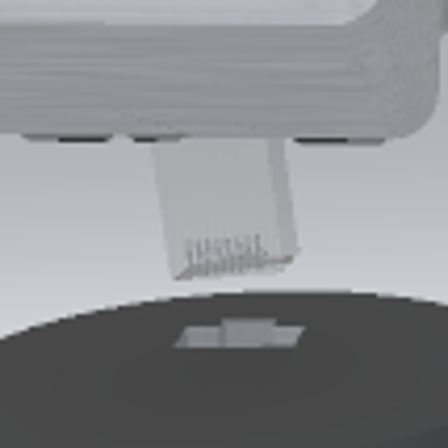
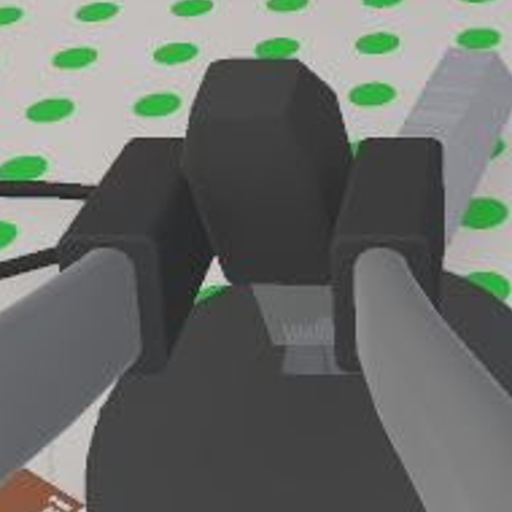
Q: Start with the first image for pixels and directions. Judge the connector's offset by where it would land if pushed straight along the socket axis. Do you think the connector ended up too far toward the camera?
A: Yes
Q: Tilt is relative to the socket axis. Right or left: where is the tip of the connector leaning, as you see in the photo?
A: right
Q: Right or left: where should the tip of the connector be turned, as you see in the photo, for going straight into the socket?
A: left
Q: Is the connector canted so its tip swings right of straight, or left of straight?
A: Right
